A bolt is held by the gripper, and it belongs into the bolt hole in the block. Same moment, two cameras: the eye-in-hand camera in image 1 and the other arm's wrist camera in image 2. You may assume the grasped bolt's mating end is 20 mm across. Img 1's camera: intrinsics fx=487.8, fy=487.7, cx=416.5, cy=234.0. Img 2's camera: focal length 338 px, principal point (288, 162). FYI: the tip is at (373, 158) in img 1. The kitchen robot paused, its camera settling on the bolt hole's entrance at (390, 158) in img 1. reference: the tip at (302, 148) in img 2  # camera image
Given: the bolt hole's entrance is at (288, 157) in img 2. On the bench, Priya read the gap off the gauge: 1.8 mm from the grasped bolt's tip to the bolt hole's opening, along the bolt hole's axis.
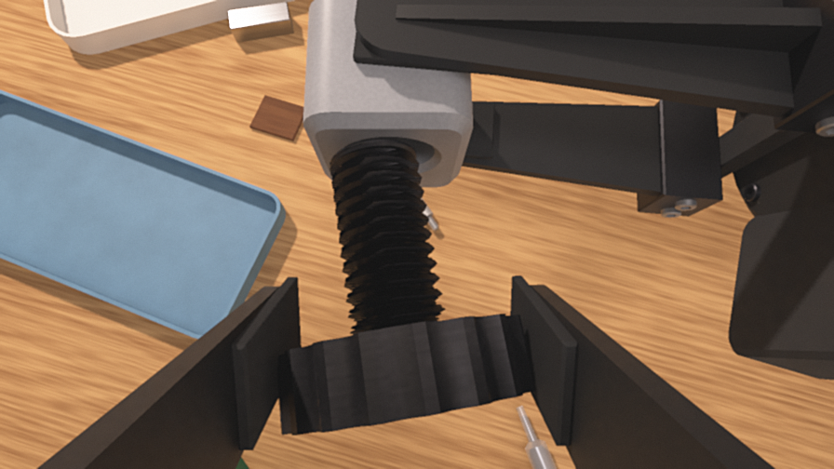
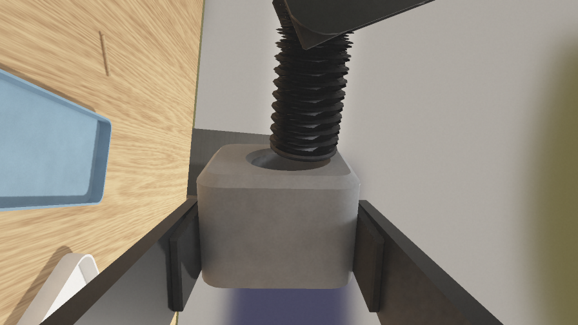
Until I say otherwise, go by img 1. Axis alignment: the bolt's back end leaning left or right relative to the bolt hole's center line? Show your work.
Tip at (373, 158)
50 mm back along its center line: (408, 392)
If it were straight, that would be at (369, 395)
The difference has a component of 38.5 px right
At about 5.13 px/mm, that's 38.5 / 5.13 = 7.5 mm
Its back end leans asin(7.5 / 50) = 9° that way, so its tip points left
So: right

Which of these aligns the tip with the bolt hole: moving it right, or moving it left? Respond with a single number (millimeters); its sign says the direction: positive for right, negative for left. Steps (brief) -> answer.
Tip at (373, 158), bolt hole at (390, 158)
Gap along the axis ≈ 1.8 mm
Pushed straight in, it lands at (373, 151)
Its miss has a component of 17.4 px left
Scale that way ≈ 4.42 px/mm
Offset = 17.4 / 4.42 = 3.9 mm
So: 3.9

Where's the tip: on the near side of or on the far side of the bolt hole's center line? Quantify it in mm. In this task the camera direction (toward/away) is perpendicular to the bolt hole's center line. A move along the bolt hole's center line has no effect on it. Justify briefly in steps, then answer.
Img 1: tip at (373, 158), bolt hole at (390, 158)
Img 2: tip at (302, 148), bolt hole at (288, 157)
Let g be the gap along the axis, d the offset away from img 1's camera, and s the offset to the right in img 1
s ≈ -3.9 mm
In img 1 it looks 0.1 mm out along the axis: 0.92 g + 0.38 d + 0.01 s = 0.1
In img 2 it looks 4.2 mm across the axis (right is positive): -1.0 d - 0.02 s = 4.2
Solving: g = 1.9 mm, d = -4.1 mm
So: near side, 4.1 mm

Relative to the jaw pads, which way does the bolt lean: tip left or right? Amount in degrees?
left, 9°

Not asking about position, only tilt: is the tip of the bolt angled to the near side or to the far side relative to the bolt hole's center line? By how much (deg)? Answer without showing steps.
far side, 4°

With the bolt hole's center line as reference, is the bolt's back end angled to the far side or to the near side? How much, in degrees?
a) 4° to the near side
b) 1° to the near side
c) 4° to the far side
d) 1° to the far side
a
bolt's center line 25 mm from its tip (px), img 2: (312, 59)
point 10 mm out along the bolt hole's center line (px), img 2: (288, 122)
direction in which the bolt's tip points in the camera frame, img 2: [-0.08, 0.90, 0.43]
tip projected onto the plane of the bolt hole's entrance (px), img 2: (302, 154)

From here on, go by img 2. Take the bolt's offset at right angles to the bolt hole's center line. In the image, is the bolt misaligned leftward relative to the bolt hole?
No
